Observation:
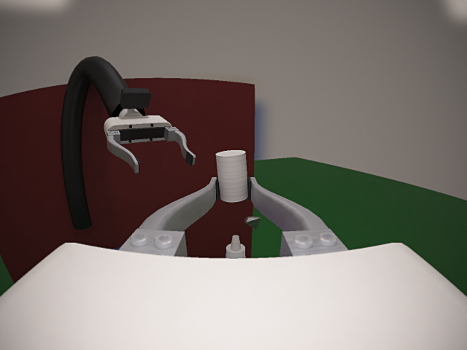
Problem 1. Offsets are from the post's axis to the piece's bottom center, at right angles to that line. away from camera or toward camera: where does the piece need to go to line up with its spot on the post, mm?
toward camera, 7.4 mm
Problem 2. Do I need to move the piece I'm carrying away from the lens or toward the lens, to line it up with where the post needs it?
I need to move it toward the lens.
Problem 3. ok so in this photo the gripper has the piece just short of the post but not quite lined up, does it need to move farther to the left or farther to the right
farther to the right
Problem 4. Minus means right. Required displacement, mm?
-1.1 mm
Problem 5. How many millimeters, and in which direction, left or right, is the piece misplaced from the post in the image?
1.1 mm, left
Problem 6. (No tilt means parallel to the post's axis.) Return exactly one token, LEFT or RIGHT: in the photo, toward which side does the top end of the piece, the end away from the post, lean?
LEFT
